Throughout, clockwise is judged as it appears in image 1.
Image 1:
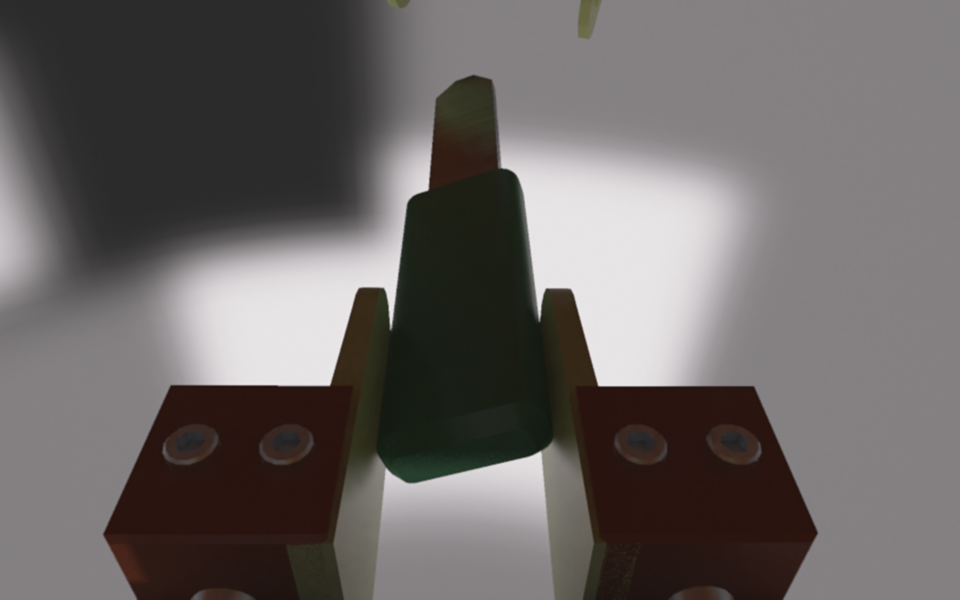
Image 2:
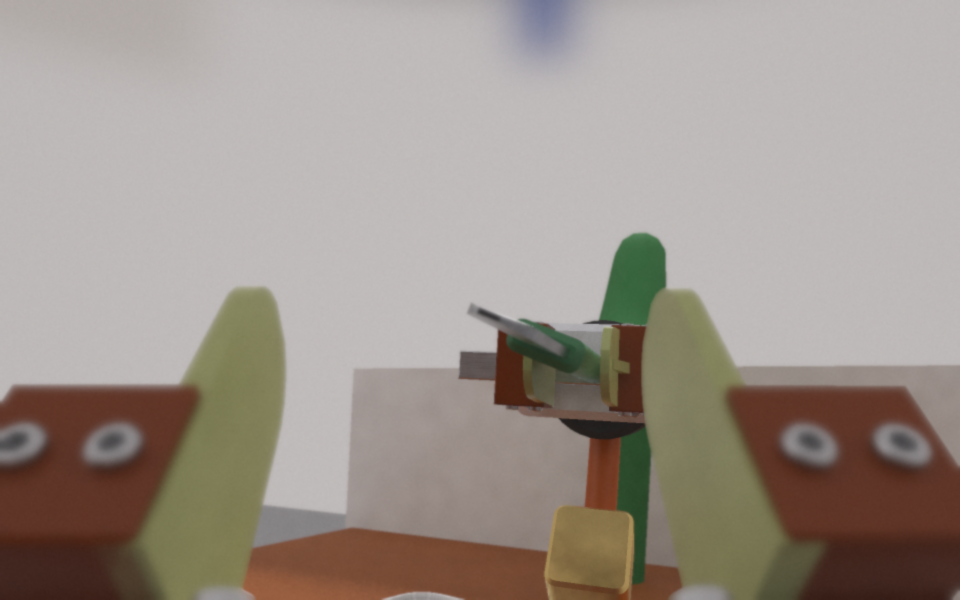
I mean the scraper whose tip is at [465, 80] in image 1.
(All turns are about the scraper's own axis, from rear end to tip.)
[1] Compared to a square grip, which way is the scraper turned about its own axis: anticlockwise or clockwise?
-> anticlockwise
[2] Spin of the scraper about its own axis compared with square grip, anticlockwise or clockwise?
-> anticlockwise
